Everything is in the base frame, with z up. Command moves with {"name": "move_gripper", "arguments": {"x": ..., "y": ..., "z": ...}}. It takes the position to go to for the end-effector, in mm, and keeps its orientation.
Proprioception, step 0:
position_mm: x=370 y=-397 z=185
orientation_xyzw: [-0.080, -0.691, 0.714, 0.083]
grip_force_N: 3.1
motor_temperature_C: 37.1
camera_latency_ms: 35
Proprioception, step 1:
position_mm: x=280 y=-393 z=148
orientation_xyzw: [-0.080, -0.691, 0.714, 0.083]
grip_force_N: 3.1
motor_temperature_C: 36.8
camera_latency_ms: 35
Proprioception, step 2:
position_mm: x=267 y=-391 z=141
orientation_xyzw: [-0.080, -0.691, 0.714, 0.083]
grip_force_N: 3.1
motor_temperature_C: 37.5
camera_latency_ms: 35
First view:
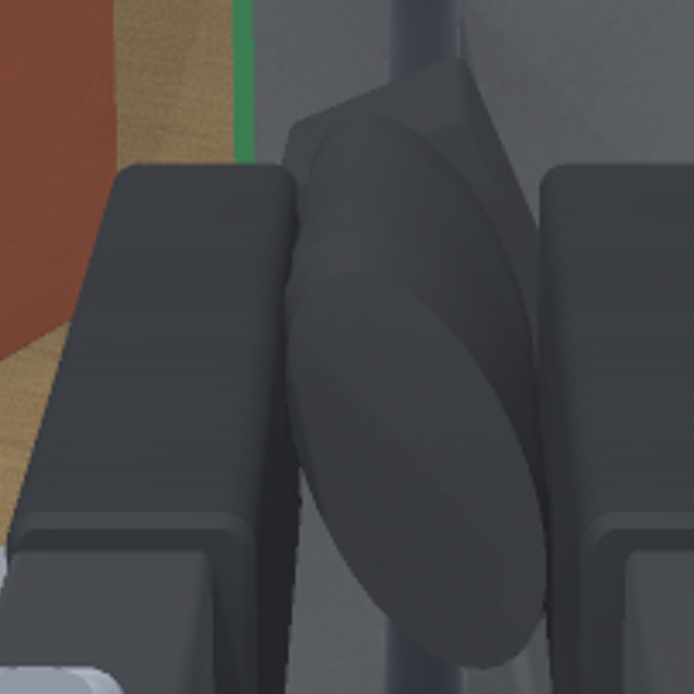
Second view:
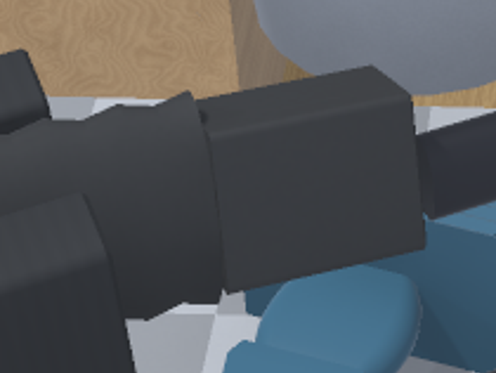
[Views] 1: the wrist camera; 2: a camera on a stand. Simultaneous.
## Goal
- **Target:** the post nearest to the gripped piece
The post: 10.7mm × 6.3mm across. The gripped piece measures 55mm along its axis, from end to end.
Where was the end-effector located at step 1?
x=280 y=-393 z=148
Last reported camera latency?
35 ms
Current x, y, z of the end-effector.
x=267 y=-391 z=141
